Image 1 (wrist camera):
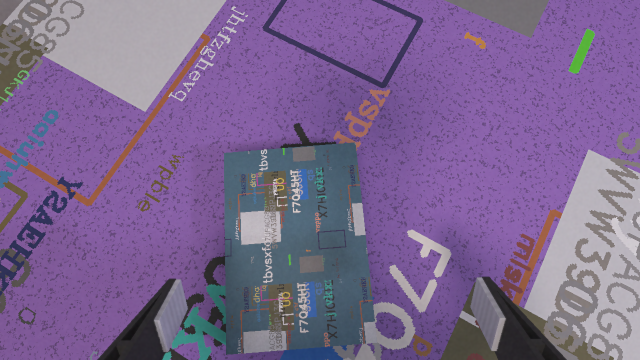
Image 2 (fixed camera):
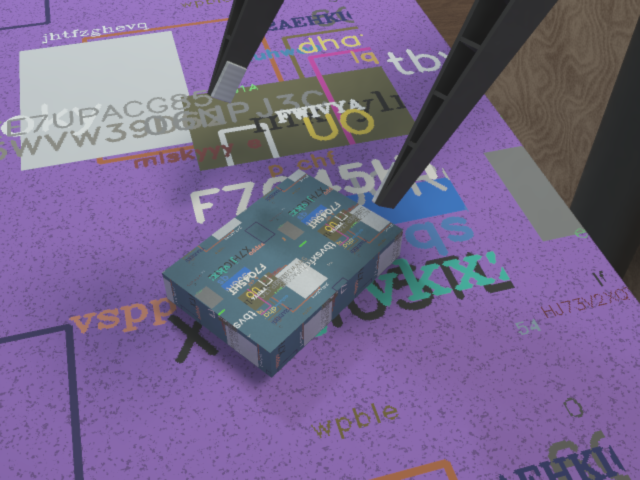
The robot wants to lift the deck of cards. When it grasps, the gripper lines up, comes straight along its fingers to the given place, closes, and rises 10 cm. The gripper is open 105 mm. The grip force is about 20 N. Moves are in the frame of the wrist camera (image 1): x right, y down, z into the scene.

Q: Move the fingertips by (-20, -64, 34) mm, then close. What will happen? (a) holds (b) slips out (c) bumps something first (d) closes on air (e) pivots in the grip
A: d

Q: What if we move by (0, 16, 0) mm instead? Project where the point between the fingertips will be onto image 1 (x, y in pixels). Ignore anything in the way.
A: (327, 336)

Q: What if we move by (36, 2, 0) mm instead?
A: (427, 299)

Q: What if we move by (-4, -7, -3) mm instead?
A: (315, 276)

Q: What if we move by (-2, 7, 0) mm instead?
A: (322, 311)

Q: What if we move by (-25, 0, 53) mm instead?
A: (277, 260)
